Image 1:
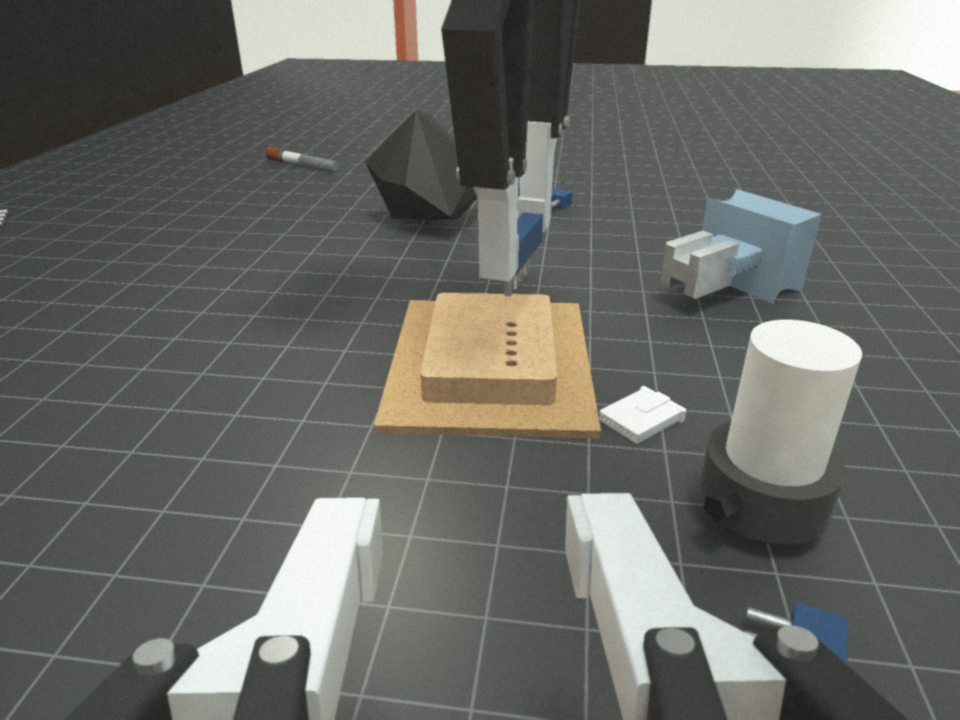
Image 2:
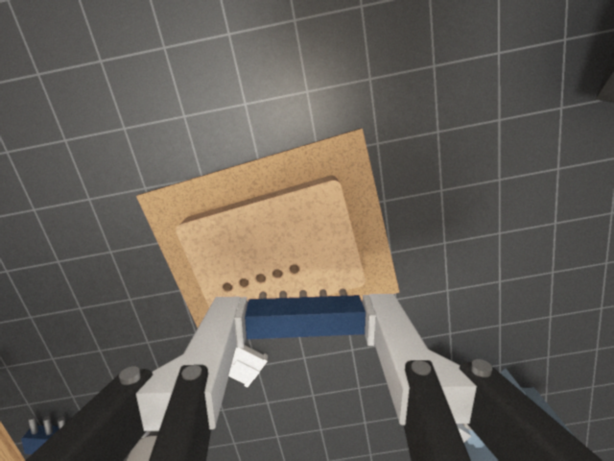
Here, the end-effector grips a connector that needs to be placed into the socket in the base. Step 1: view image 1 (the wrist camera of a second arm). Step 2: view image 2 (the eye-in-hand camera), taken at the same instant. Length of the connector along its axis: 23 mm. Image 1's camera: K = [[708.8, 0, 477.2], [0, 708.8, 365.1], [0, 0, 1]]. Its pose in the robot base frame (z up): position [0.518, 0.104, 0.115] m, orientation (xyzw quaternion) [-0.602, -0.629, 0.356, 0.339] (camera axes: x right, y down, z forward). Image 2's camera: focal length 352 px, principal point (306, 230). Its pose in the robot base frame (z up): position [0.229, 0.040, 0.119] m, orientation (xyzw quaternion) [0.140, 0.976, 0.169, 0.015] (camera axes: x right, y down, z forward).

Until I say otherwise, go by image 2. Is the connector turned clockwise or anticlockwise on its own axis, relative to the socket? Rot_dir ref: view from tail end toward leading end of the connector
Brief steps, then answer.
Across its leading end, its midline runs from (259, 294) to (346, 291)
Matched to the socket, that would run from (261, 305) to (345, 281)
So it's rolled about 16° clockwise
Answer: Clockwise
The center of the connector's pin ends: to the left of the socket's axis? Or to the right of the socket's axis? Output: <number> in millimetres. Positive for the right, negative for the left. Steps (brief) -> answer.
Leading end at (303, 293), socket at (260, 278)
Gap along the axis ≈ 18.7 mm
Pushed straight in, it lands at (302, 272)
Its miss has a component of 41.2 px to the right
Scale that way ≈ 2.21 px/mm
Offset = 41.2 / 2.21 = 18.6 mm
Answer: 18.6
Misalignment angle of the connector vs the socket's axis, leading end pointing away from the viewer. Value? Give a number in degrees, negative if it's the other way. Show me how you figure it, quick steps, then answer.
If it were straight, the connector would be seen about 30° from end-on
It's seen about 29° from end-on
Its tail end leans 30 - 29 = 1° toward the viewer, so its leading end points away from the viewer
Answer: 1
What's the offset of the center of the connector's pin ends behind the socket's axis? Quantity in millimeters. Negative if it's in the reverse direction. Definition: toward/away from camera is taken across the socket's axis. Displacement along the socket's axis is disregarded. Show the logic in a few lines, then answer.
Image 2: leading end at (303, 293), socket at (260, 278)
Image 1: leading end at (518, 280), socket at (511, 342)
Let g be the gap along the axis, d the offset away from image 2's camera, and s the offset to the right in image 2
s ≈ 18.6 mm
In image 2 it looks 2.2 mm out along the axis: 0.47 g + 0.88 d - 0.11 s = 2.2
In image 1 it looks 25.7 mm out along the axis: 0.87 g - 0.19 d + 0.45 s = 25.7
Solving: g = 18.8 mm, d = -5.2 mm
Answer: -5.2
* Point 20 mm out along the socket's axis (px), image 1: (512, 297)
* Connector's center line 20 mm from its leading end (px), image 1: (520, 234)
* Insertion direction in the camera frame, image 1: [0.00, 0.86, 0.52]
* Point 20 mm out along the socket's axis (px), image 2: (255, 301)
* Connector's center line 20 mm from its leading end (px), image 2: (305, 321)
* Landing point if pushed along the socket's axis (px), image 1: (517, 320)
